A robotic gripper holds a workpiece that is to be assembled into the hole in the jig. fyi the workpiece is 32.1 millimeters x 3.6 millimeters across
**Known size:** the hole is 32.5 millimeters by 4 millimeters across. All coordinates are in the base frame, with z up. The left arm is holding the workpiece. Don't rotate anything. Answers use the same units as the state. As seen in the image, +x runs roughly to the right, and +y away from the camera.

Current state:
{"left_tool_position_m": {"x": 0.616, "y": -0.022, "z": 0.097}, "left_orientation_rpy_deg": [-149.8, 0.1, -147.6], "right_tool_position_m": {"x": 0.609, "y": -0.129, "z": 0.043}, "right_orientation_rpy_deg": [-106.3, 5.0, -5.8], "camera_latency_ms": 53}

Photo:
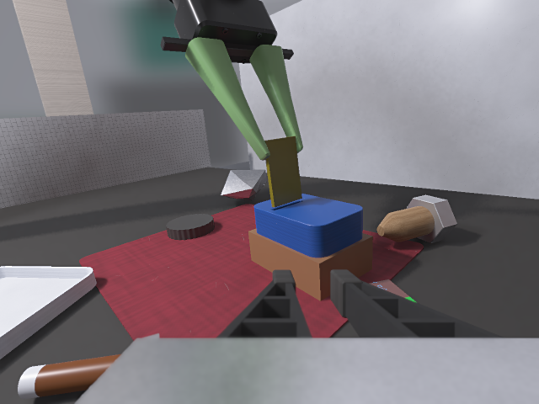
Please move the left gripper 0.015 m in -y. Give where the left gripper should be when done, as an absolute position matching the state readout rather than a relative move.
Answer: {"x": 0.616, "y": -0.037, "z": 0.097}
